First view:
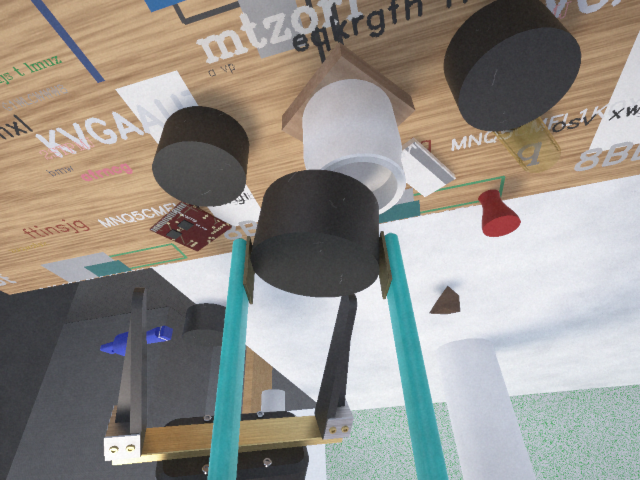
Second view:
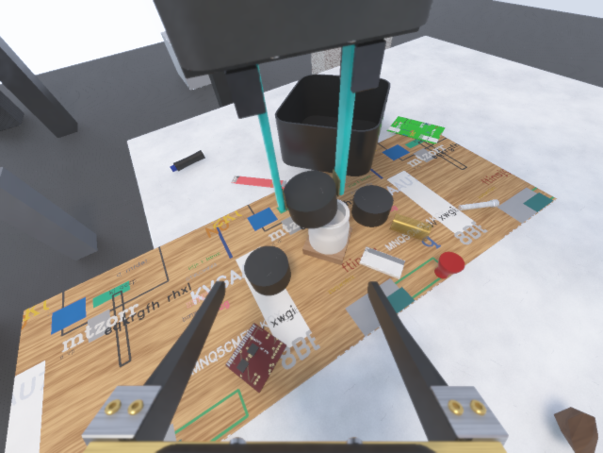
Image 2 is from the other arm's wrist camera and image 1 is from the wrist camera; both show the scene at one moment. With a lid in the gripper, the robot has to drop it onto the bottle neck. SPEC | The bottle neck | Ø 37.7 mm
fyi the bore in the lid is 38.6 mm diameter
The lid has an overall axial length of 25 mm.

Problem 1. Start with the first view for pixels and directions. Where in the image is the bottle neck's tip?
[357, 191]

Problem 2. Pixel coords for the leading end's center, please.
[320, 210]

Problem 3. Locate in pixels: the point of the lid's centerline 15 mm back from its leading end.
[316, 243]

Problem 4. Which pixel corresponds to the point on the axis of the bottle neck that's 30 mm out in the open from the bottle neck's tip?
[366, 255]

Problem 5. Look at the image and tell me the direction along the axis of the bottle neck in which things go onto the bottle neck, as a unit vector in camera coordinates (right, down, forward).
[-0.03, -0.81, 0.58]

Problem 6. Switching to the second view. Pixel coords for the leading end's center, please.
[313, 208]

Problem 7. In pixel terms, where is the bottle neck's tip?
[329, 211]

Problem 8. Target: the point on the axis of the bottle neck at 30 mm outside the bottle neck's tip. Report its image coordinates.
[330, 188]

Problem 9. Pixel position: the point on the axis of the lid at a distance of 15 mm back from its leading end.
[310, 198]

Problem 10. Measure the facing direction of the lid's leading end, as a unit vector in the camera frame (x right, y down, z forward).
[0.20, 0.52, 0.83]

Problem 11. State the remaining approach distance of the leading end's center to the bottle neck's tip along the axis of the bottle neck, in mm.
10 mm

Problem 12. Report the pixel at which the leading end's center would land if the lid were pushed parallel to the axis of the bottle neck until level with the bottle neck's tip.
[313, 215]

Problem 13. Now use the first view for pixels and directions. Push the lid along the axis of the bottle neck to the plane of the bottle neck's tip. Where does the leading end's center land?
[319, 191]

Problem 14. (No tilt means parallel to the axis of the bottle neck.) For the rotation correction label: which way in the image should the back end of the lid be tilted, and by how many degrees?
Right, 8°

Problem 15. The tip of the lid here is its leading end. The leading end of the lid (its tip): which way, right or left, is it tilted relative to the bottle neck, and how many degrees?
Right, 8°

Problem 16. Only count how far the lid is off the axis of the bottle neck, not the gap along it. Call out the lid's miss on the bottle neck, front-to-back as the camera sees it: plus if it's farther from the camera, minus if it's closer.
-3 mm

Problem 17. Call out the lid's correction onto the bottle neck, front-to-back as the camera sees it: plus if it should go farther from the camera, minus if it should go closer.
+3 mm
